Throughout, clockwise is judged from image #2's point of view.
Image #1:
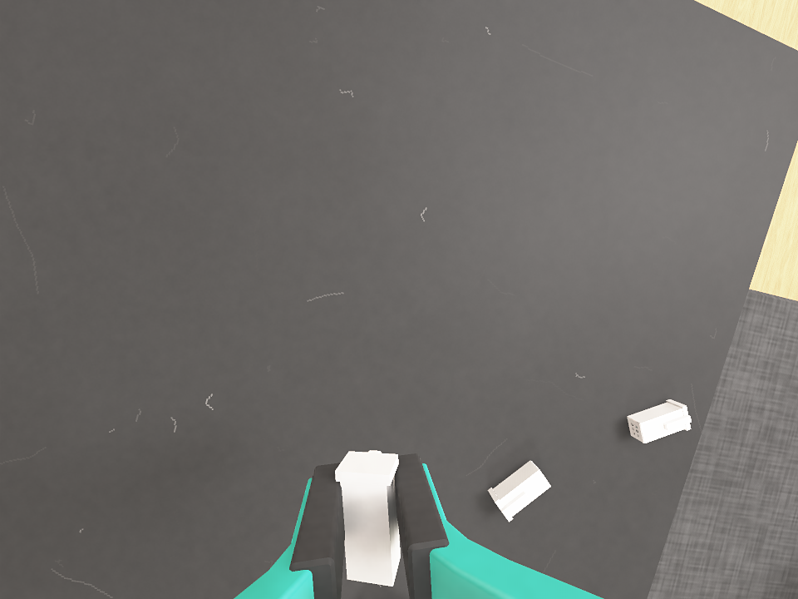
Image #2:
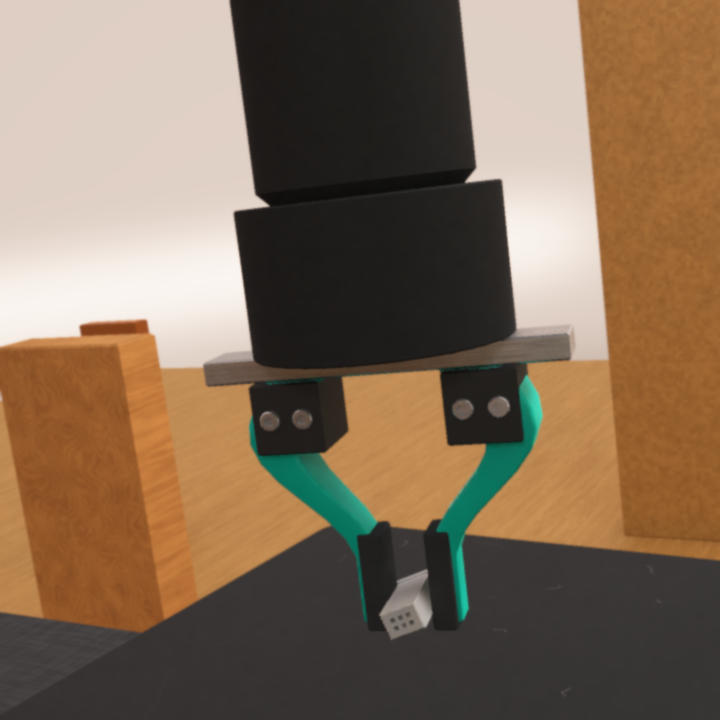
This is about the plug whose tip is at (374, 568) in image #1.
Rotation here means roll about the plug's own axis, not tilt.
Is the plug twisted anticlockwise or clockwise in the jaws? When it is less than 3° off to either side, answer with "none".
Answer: Anticlockwise

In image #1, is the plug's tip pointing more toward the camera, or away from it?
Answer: Away
